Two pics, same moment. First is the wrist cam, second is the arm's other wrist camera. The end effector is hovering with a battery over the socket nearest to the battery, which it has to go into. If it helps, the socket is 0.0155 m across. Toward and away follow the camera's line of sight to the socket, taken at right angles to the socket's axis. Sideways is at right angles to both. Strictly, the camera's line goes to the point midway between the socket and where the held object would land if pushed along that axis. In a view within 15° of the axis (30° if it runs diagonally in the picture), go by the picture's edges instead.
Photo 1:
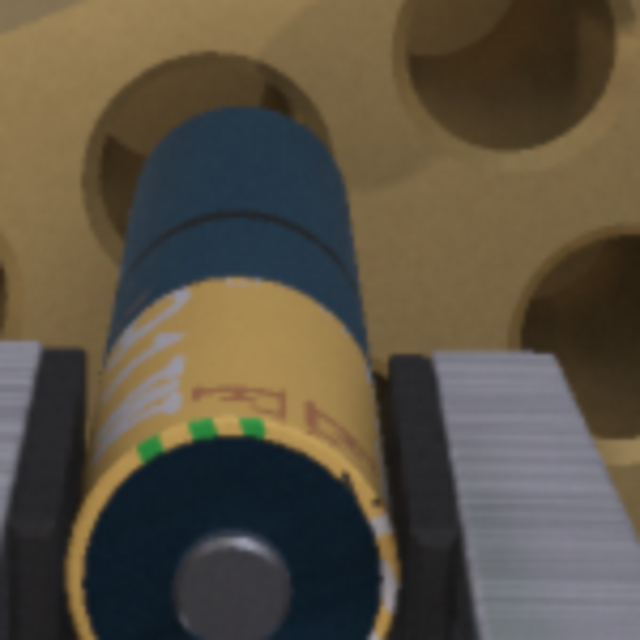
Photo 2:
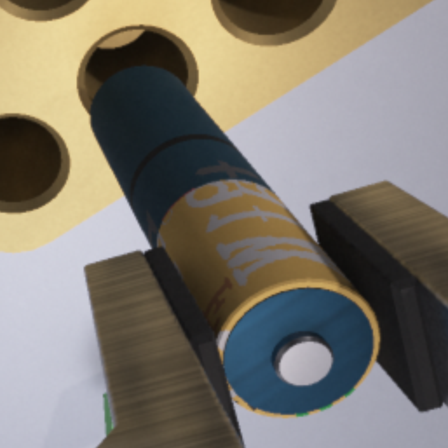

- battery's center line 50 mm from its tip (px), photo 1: (232, 581)
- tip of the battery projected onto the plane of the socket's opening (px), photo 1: (227, 171)
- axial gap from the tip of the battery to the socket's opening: 0.89 cm
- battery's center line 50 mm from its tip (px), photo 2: (298, 353)
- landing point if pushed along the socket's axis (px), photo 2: (129, 85)
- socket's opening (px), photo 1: (209, 177)
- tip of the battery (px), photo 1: (240, 209)
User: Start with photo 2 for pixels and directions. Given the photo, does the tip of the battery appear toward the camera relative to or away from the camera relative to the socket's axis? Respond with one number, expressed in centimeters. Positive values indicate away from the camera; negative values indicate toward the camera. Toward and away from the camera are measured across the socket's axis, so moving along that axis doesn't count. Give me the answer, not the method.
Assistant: 0.03
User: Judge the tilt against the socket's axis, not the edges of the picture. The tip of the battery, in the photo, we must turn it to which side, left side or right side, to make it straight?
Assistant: right
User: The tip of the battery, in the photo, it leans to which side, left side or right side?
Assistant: left
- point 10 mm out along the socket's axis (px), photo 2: (149, 110)
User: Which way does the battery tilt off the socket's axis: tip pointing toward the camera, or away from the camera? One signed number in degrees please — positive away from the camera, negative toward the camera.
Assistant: 0
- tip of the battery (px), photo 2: (139, 112)
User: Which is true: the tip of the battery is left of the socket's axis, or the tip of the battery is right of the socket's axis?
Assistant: left
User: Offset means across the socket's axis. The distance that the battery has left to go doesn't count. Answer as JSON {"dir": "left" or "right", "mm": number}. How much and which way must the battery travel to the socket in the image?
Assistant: {"dir": "right", "mm": 1.3}
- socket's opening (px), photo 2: (137, 80)
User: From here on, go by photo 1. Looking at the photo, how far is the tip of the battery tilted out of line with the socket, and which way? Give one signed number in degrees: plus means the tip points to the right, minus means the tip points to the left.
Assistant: 6°
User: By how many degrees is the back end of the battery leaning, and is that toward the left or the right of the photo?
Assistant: 6°, toward the left.
